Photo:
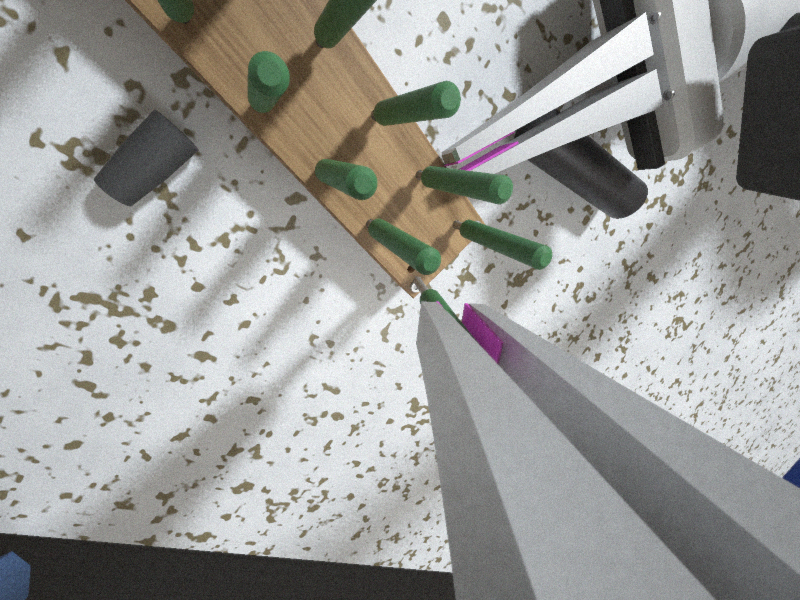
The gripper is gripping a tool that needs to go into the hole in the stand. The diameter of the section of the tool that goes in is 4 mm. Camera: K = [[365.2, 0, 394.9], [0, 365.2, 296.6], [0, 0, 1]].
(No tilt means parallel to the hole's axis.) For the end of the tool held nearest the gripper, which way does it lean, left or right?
left
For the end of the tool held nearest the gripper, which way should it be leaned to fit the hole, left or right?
right
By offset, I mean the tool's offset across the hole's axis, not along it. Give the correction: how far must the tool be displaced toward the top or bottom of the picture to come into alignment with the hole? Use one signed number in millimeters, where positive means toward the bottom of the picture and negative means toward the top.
-2.5 mm
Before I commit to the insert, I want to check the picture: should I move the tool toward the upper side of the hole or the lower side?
Move it toward the upper side in the picture.
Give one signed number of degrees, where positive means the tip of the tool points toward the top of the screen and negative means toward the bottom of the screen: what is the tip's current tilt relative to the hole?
-3
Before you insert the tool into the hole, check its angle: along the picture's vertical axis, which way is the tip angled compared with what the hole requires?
Down
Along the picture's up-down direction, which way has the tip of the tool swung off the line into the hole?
Downward
